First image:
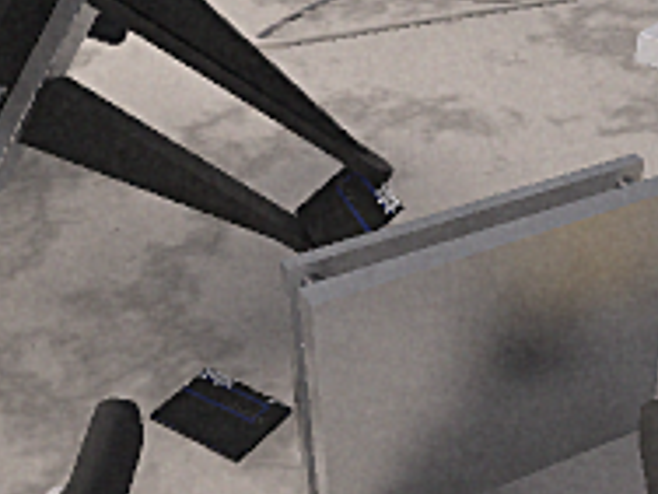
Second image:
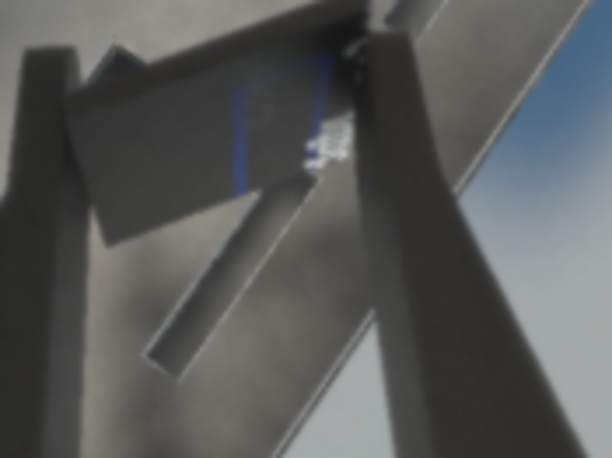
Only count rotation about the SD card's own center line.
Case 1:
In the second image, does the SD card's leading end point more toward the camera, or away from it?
away
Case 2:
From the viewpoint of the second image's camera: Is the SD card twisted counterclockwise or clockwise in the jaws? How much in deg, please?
counterclockwise, 19.1 degrees
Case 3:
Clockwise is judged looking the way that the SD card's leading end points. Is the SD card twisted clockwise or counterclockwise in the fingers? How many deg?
counterclockwise, 19.1 degrees
